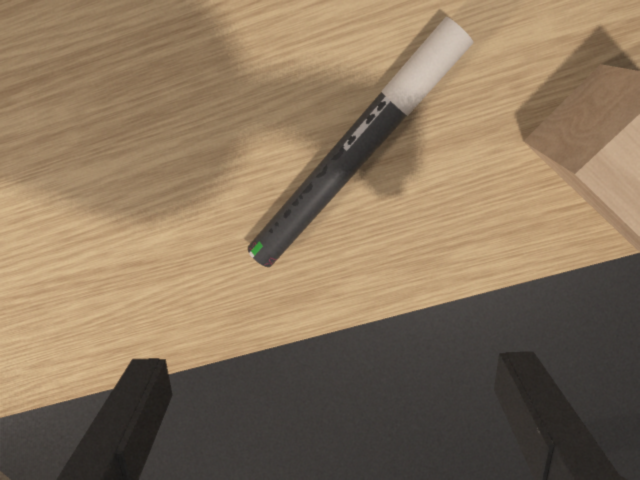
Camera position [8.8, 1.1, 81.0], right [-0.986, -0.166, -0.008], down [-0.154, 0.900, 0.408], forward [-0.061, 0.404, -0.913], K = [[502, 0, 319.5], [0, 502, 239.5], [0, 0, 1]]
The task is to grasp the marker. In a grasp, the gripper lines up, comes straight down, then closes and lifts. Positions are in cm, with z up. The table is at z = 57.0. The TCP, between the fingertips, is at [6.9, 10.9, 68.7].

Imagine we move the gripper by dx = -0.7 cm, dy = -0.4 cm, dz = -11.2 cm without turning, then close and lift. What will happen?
It's held firmly, and lifts cleanly.

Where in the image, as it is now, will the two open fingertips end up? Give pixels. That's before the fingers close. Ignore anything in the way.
[245, 227] and [441, 222]

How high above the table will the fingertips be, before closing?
0.6 cm

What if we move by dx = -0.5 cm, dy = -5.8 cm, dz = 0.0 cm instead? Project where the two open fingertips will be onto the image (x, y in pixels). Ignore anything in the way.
[199, 201] and [584, 192]

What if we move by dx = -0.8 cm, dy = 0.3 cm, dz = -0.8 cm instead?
[202, 370] and [510, 365]

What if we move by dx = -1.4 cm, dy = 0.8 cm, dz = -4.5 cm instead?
[236, 322] and [488, 318]

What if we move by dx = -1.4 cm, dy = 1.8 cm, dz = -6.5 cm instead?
[241, 316] and [467, 312]
